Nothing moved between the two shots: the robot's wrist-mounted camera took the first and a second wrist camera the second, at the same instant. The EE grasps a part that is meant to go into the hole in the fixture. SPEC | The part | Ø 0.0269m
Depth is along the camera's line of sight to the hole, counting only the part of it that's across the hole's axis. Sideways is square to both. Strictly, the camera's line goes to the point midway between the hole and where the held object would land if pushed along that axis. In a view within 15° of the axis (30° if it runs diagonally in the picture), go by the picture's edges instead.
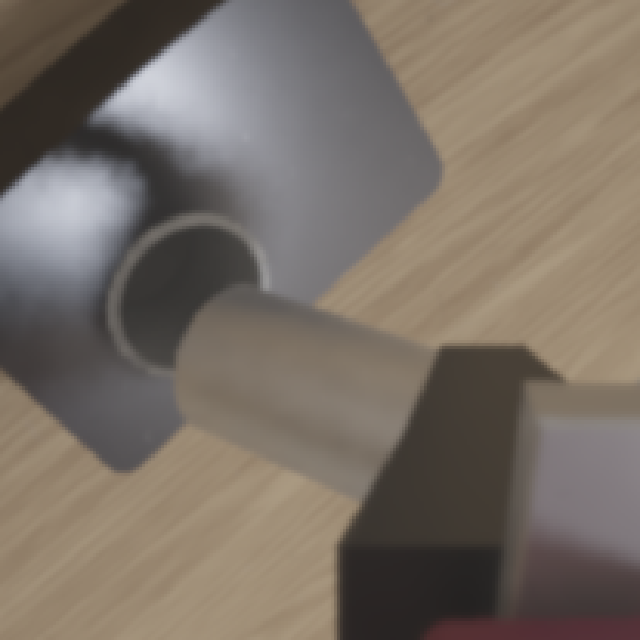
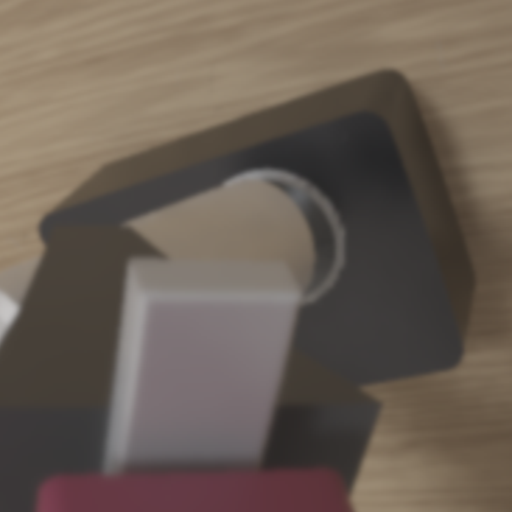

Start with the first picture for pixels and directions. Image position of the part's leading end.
(220, 355)

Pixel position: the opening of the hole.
(192, 299)

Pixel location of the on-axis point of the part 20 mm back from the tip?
(309, 390)

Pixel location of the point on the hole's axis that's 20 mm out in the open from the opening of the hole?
(242, 342)

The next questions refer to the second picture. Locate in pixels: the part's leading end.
(264, 241)

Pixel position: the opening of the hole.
(272, 242)

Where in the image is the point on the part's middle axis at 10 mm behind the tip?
(234, 255)

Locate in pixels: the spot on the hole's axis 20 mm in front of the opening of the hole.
(246, 283)

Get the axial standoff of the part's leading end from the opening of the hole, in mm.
12.1

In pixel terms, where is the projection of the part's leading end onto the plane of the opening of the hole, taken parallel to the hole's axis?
(279, 218)

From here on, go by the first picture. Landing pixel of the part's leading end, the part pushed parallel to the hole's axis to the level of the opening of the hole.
(191, 329)

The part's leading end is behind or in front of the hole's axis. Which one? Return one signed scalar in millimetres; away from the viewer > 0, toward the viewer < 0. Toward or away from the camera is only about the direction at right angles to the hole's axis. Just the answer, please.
4.3

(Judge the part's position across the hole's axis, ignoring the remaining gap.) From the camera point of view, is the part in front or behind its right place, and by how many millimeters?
Behind, 4.3 mm

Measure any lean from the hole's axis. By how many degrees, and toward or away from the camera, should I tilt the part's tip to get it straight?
14 degrees, away from the camera.

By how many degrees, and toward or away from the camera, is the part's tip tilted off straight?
14 degrees, toward the camera.

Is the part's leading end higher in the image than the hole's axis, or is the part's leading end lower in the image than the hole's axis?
lower

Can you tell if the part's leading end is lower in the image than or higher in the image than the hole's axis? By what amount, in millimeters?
4.2 mm lower
